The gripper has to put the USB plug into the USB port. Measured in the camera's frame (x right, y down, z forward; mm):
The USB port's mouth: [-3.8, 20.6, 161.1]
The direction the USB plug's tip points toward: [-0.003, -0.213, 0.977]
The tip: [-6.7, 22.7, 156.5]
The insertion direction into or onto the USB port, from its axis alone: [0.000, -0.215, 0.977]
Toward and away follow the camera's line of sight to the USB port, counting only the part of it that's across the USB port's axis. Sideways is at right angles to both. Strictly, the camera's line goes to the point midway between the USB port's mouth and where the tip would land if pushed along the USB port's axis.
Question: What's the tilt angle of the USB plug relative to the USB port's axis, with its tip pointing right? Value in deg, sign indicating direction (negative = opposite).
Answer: -0.2

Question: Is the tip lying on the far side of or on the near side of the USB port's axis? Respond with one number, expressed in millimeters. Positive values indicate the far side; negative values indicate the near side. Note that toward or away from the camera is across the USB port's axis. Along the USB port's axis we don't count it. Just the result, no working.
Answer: +1

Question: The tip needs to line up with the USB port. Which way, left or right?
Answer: right

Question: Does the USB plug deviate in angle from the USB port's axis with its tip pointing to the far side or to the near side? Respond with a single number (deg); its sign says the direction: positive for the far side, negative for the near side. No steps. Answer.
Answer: +0.1
